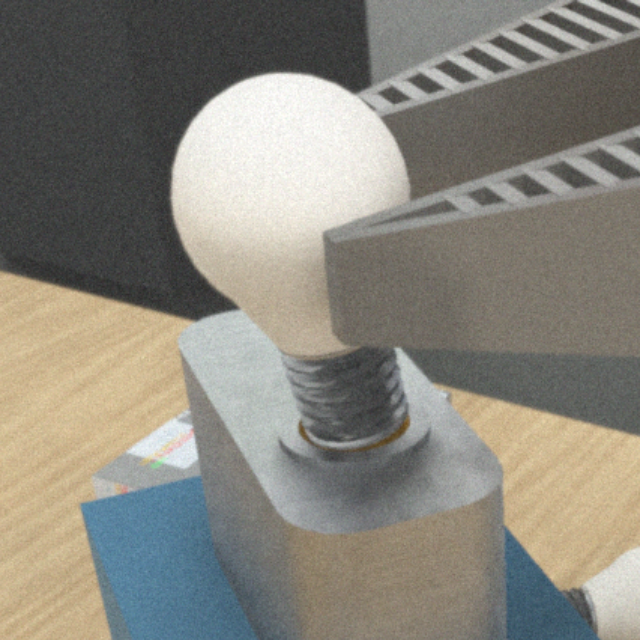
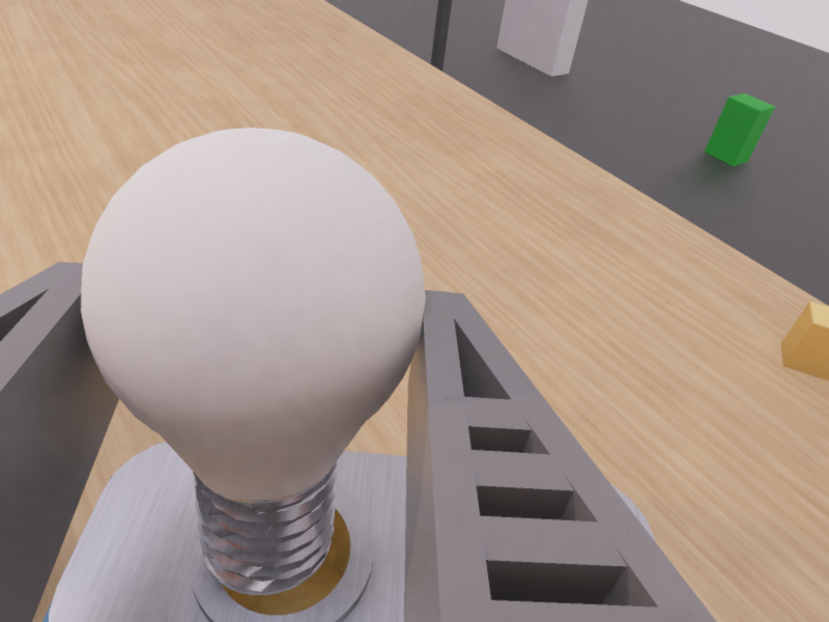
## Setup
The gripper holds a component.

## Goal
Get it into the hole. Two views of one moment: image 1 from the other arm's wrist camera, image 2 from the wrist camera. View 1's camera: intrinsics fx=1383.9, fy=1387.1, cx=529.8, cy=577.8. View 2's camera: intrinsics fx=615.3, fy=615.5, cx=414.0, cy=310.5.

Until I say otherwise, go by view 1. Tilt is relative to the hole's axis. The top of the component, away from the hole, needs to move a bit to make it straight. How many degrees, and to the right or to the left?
9° to the right

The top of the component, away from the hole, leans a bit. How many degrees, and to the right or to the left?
9° to the left

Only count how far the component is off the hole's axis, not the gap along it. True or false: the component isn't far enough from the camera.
True

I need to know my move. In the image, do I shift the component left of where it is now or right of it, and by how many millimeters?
Left of it, 0.6 mm

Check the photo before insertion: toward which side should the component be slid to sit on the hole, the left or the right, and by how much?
The left, 0.6 mm

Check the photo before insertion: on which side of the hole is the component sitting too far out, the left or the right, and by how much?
The right, 0.6 mm

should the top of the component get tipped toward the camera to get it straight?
no

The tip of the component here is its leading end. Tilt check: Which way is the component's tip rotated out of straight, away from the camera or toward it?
The tip is rotated 3° away from the camera.
